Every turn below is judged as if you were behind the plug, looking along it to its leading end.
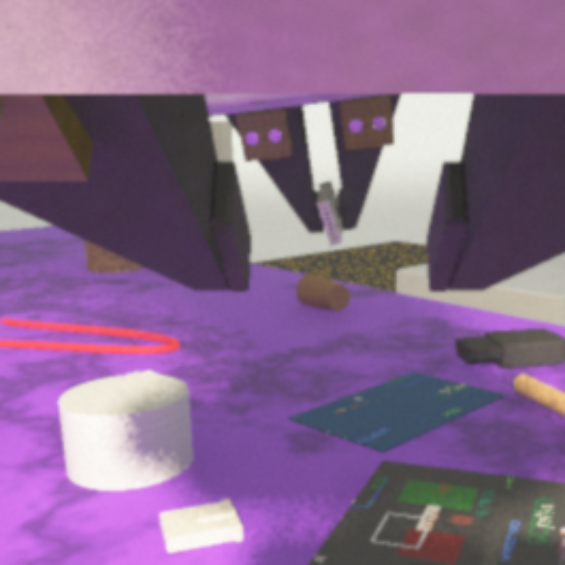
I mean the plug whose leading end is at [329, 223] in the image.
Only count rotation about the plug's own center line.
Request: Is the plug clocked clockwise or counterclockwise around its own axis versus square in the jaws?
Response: Clockwise
